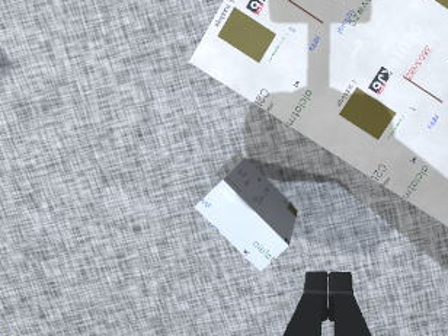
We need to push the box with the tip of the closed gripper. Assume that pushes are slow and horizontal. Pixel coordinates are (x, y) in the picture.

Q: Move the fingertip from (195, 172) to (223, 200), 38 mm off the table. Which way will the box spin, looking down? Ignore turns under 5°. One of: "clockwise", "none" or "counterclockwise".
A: counterclockwise
